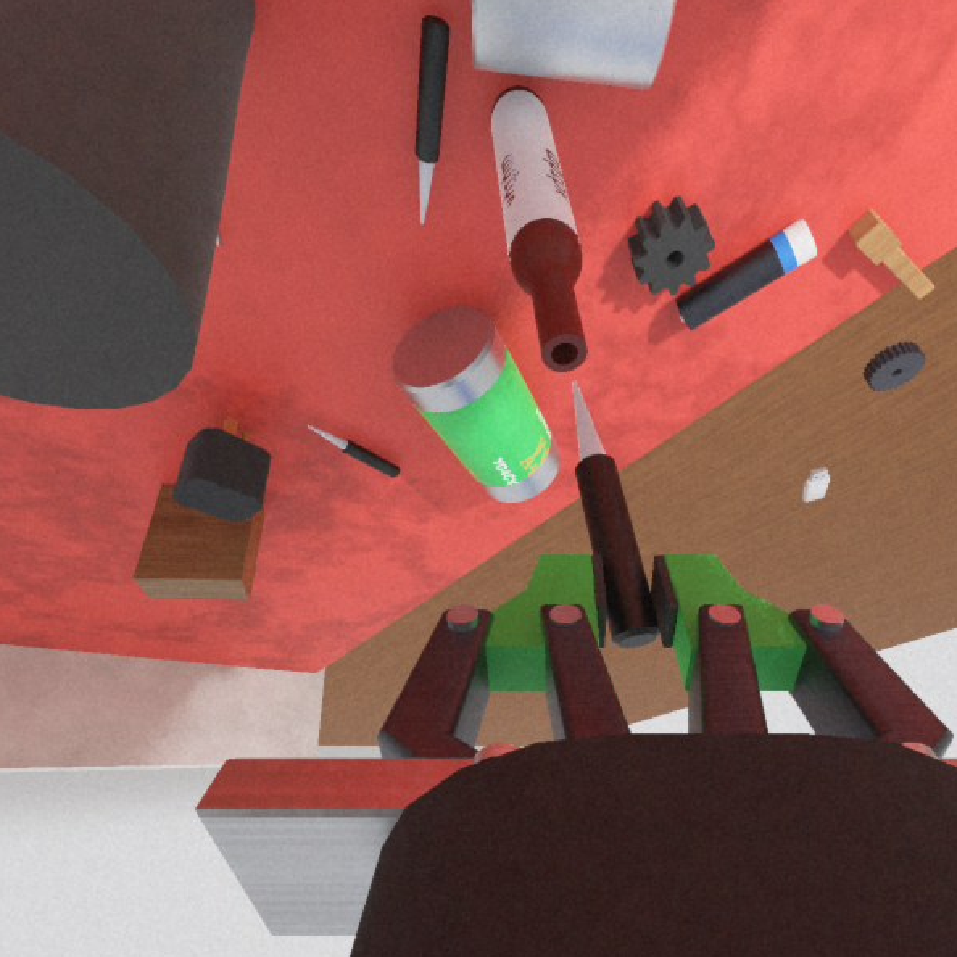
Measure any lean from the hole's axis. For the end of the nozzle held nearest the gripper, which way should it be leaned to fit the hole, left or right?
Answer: left
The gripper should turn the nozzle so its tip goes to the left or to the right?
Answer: So the tip goes to the right.
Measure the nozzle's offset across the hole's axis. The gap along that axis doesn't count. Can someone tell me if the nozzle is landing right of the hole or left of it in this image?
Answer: It's landing right of it.
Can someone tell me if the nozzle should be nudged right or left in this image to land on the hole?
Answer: It should be nudged left.
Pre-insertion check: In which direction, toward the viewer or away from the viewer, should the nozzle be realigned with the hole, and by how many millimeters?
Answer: Away from the viewer, 2.0 mm
